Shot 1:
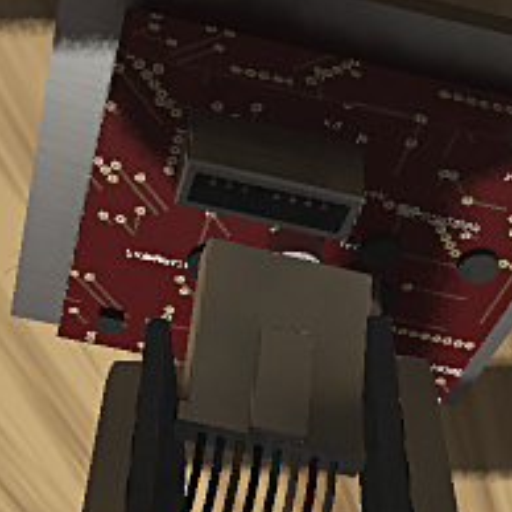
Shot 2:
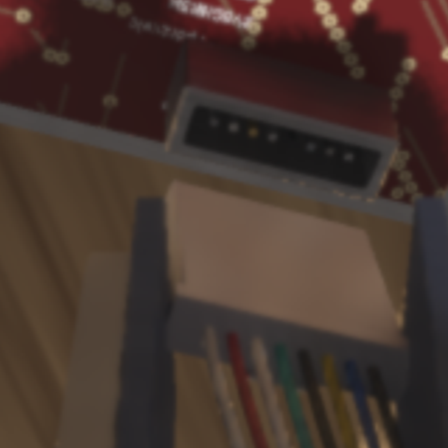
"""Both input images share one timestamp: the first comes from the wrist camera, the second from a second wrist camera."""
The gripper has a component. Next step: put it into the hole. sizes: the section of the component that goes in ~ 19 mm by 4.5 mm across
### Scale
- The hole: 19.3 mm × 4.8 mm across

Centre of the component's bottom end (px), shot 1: [285, 264]
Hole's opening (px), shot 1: [268, 203]
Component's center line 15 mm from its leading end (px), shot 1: [274, 383]
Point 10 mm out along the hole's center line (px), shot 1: [266, 263]
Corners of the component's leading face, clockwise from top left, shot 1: [209, 234], [373, 273], [358, 293], [200, 256]
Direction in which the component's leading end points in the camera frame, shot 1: [0.14, -0.86, 0.49]
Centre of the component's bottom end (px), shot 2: [263, 225]
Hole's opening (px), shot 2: [282, 148]
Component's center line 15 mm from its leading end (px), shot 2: [281, 304]
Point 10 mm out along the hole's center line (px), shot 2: [287, 207]
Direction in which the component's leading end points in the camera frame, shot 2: [-0.09, -0.52, 0.85]
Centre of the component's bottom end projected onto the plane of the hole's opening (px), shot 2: [259, 157]
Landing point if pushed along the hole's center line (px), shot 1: [287, 196]
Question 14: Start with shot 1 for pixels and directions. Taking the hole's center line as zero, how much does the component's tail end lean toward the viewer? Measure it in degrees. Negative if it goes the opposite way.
-10
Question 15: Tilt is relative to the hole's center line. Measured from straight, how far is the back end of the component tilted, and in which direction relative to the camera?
10°, away from the camera
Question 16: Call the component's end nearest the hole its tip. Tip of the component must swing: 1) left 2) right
1
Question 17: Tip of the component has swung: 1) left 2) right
2
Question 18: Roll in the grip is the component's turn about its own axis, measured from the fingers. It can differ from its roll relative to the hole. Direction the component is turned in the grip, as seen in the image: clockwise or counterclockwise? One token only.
clockwise
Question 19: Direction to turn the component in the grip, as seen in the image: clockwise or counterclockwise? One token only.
counterclockwise
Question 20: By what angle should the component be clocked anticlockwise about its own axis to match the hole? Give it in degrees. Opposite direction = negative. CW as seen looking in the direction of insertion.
1
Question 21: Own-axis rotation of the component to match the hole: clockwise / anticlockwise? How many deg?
Anticlockwise, 1 degree
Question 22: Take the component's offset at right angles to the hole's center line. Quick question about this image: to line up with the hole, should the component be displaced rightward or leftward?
It should be displaced leftward.
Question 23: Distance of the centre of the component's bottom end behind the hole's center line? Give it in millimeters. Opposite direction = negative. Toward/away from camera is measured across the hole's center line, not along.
-1.2
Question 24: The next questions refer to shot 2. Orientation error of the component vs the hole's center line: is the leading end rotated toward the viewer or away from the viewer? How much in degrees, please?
Away, 10 degrees
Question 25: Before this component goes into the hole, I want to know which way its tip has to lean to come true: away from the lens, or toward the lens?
Toward the lens
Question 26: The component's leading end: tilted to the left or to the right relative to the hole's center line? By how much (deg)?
Left, 5 degrees
